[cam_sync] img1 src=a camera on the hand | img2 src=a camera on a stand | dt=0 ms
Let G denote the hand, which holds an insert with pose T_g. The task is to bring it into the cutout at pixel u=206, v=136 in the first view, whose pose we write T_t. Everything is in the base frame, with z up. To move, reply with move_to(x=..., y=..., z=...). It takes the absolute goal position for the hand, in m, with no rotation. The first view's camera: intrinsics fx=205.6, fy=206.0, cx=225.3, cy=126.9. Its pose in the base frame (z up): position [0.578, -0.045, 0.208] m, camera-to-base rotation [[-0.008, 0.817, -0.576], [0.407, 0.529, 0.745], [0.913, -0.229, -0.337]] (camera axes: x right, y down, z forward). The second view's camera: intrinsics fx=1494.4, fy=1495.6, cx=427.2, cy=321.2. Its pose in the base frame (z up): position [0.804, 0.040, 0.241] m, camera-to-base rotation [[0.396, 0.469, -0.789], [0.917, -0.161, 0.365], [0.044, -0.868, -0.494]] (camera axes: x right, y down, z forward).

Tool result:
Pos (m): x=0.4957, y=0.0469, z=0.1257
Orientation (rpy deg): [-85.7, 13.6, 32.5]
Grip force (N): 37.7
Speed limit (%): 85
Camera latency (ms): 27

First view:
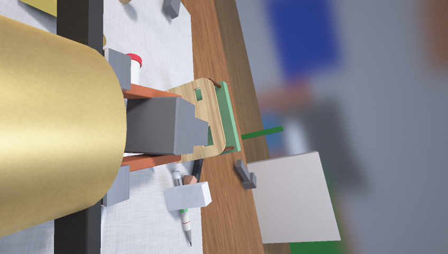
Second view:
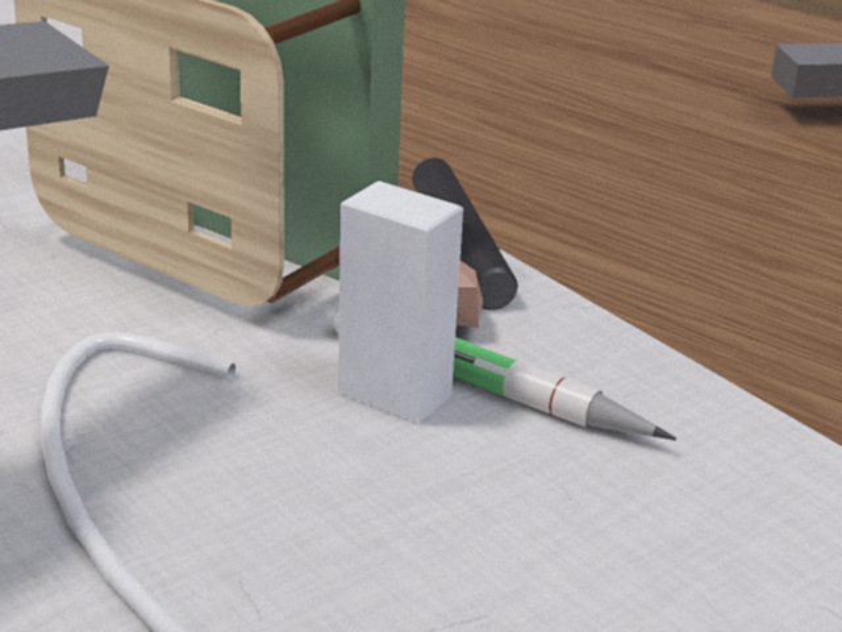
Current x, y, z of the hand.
x=0.4957, y=0.0469, z=0.1257
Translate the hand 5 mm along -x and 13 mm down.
move_to(x=0.4907, y=0.0469, z=0.1127)
